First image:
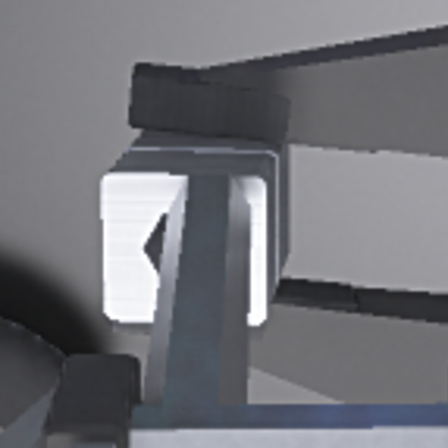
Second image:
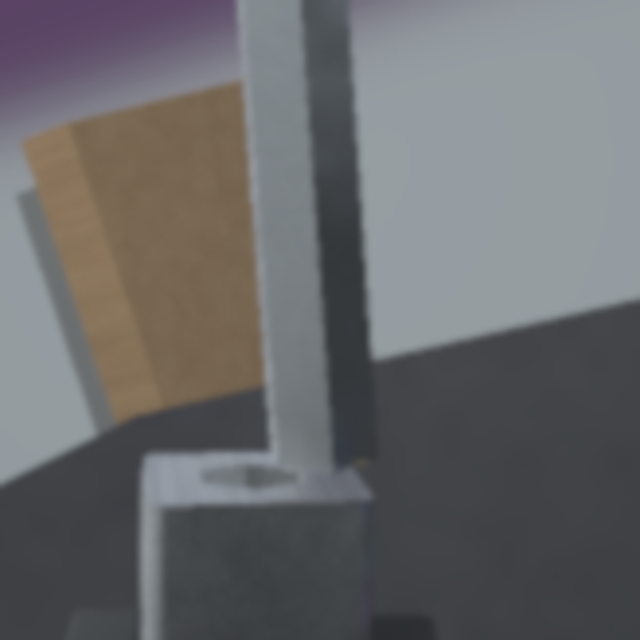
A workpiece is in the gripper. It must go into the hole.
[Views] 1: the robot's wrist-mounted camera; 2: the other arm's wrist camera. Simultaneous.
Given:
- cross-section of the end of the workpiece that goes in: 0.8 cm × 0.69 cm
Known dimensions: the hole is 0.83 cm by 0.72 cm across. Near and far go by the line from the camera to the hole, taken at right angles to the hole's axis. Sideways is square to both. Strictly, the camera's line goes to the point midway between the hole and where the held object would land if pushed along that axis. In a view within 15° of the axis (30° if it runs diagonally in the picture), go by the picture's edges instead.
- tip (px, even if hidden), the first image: [210, 206]
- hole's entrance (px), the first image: [184, 249]
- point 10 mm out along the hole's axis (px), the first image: [168, 277]
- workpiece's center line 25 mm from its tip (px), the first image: [202, 305]
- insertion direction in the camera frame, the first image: [0.10, -0.27, 0.96]
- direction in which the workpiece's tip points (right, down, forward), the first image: [-0.01, -0.36, 0.93]
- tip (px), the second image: [324, 458]
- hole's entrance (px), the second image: [251, 475]
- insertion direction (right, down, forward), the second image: [-0.01, 1.00, 0.01]
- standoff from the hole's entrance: 2 mm
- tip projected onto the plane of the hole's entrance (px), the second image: [324, 483]
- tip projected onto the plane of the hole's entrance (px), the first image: [213, 202]

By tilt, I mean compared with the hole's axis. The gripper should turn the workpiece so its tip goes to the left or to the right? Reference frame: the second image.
So the tip goes to the left.

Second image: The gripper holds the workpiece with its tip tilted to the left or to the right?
The tip is tilted to the right.

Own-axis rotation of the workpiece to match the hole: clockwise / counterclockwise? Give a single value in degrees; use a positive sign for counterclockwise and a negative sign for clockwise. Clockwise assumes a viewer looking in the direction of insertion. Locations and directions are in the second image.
0

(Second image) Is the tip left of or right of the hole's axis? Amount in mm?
5 mm right

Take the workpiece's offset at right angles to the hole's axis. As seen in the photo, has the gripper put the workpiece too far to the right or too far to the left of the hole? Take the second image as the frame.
It has put it too far to the right.

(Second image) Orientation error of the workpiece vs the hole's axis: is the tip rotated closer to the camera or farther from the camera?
farther

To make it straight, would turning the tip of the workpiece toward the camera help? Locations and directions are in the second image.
Yes

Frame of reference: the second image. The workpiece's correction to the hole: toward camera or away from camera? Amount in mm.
Away from camera, 2 mm.

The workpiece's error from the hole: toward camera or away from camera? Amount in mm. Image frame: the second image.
Toward camera, 2 mm.
